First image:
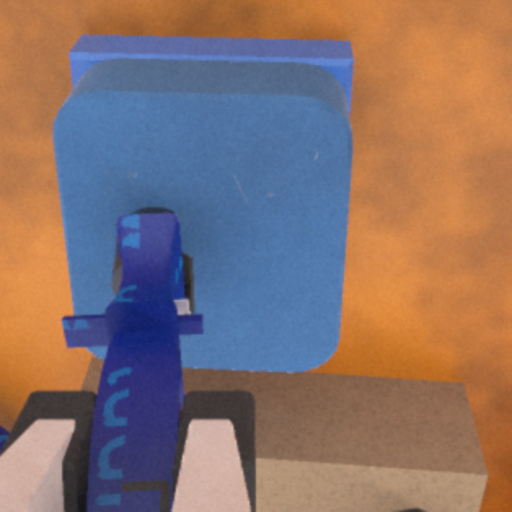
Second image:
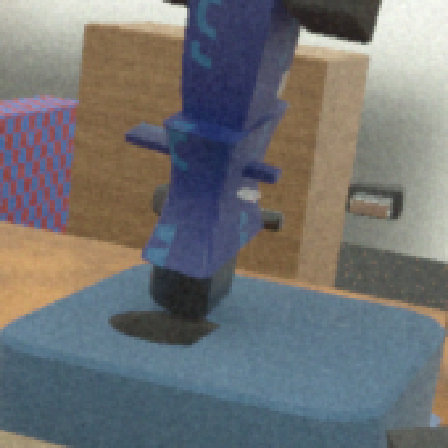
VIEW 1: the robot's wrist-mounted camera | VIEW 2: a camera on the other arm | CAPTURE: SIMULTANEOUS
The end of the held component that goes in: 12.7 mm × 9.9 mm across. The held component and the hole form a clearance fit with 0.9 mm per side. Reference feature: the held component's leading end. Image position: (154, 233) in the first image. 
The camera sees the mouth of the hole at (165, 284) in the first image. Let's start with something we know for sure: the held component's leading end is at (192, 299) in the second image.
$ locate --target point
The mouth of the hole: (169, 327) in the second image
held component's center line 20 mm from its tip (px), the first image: (149, 324)
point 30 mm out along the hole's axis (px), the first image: (133, 414)
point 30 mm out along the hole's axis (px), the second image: (196, 92)
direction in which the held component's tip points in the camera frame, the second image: [-0.18, 0.85, 0.49]
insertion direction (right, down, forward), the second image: [-0.12, 0.94, 0.33]
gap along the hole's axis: 1.2 mm
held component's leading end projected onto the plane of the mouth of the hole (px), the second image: (191, 308)
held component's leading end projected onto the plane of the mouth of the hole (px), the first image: (156, 229)

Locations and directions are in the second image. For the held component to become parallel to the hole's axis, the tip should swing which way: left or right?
right

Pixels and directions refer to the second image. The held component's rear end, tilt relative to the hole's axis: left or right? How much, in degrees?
4° right

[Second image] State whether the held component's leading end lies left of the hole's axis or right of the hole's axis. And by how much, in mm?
2.7 mm right

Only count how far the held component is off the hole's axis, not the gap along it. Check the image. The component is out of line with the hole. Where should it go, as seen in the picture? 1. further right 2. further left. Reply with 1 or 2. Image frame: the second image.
2

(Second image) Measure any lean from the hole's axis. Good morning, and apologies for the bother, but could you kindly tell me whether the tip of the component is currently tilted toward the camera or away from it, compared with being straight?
Away

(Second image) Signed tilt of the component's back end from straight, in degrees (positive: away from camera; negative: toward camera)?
-10°

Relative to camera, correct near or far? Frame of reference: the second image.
Near

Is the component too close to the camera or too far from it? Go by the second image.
Too far

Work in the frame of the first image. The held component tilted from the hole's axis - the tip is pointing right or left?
left

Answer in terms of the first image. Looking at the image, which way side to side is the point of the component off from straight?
Left
